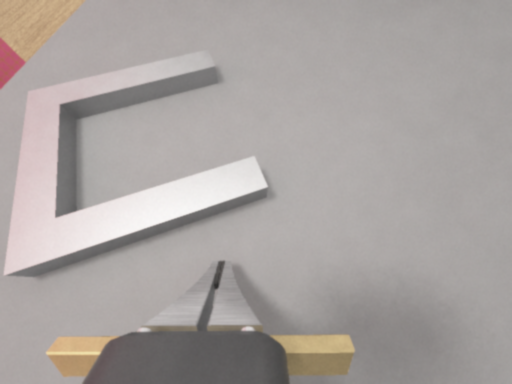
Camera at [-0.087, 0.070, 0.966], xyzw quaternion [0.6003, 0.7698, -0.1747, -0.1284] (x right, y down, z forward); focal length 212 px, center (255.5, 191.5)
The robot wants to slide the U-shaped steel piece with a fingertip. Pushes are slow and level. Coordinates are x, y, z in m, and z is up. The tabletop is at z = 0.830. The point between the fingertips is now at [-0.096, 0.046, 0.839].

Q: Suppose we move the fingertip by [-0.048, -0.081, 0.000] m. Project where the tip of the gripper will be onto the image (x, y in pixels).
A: [134, 165]

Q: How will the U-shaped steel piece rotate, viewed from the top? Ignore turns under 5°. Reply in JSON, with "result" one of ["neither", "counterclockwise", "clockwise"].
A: {"result": "neither"}
